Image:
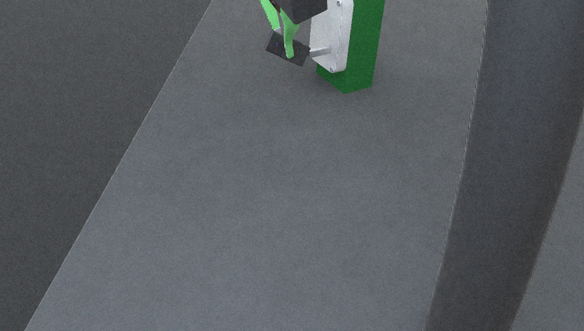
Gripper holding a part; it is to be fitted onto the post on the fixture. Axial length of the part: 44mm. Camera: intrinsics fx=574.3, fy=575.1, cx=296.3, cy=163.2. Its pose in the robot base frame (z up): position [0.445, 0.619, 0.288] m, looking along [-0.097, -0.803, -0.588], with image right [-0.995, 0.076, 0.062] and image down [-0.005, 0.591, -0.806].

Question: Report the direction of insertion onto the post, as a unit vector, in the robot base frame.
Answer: [-0.89, -0.46, 0.00]
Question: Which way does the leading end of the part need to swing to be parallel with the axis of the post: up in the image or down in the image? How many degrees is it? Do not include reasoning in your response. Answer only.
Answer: up, 32°
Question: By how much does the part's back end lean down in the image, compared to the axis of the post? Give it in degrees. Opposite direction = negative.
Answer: -32
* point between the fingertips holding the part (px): x=284, y=49
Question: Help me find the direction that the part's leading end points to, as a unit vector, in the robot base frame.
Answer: [-0.88, -0.13, -0.45]
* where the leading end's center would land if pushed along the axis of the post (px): x=309, y=54
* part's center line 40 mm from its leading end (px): x=271, y=41
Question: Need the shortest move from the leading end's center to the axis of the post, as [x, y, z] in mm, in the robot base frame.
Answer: [0.8, -1.6, 0.0]
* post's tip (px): x=308, y=53
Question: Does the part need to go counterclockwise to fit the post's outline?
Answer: No
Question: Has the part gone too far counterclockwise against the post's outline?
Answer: Yes
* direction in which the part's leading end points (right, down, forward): [0.84, 0.29, 0.46]
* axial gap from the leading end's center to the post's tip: 6.8 mm
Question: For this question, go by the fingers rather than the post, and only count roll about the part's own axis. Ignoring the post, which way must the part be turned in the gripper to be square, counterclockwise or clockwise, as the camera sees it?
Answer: It must be turned clockwise in the gripper.
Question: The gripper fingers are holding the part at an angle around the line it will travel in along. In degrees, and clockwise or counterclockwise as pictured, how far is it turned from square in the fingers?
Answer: 20 degrees, counterclockwise
